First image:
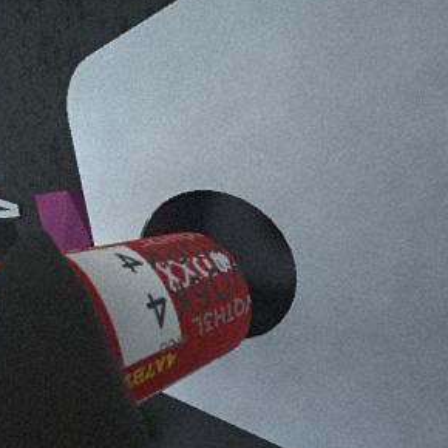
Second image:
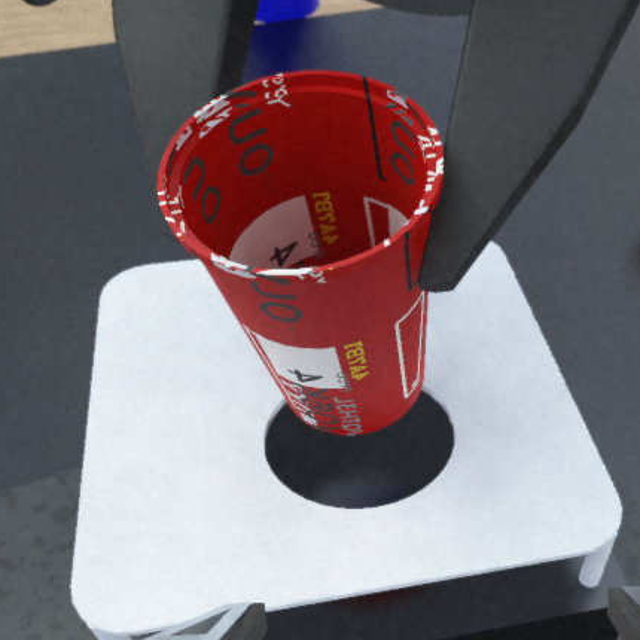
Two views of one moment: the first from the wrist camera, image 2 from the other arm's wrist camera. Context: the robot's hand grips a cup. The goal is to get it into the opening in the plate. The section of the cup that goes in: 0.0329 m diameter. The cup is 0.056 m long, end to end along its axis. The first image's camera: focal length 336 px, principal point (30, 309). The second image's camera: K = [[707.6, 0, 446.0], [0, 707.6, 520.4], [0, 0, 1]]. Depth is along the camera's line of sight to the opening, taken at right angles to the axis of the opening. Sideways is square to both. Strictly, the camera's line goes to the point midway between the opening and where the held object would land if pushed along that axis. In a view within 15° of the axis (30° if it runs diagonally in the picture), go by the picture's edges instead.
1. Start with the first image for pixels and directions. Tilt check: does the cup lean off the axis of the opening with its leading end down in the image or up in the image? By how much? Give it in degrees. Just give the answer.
Down, 12°
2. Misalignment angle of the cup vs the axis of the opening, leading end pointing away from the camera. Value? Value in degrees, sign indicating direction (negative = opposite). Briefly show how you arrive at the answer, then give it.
Leading end at (191, 295)
20 mm back along its center line: (126, 318)
If it were straight, that would be at (139, 331)
The difference has a component of 5.1 px away from the camera
At about 2.66 px/mm, that's 5.1 / 2.66 = 1.9 mm
Its tail end leans asin(1.9 / 20) = 5° that way, so its leading end points towards the camera
=> -5
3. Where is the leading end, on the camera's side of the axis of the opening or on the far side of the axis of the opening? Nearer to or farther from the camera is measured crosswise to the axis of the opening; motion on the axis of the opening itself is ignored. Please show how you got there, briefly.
The first image: leading end at (191, 295), opening at (202, 271)
The second image: leading end at (353, 373), opening at (359, 433)
Let g be the gap along the axis, d the offset away from the first image's camera, and s the offset downward in the first image
s ≈ 3.7 mm
In the first image it looks 5.6 mm out along the axis: 0.63 g + 0.78 d - 0.02 s = 5.6
In the second image it looks 13.8 mm out along the axis: 0.69 g - 0.53 d + 0.49 s = 13.8
Solving: g = 14.2 mm, d = -4.2 mm
=> Camera's side
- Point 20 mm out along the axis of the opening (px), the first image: (158, 300)
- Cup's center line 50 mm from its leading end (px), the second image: (308, 194)
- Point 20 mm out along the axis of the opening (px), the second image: (353, 370)
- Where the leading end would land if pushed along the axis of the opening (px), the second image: (357, 417)
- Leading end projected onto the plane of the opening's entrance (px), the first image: (221, 274)
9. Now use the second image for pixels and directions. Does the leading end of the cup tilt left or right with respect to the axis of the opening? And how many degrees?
Right, 5°
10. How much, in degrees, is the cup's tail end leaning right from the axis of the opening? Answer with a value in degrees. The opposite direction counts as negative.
-5
